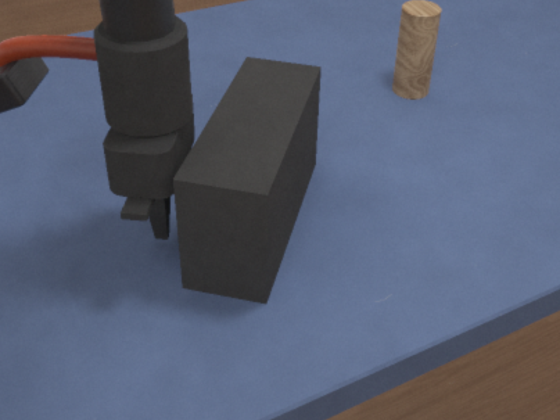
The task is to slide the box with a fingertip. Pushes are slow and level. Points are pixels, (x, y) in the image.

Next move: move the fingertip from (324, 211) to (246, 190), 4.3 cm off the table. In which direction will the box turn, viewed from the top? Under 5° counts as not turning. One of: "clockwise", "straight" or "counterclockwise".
clockwise
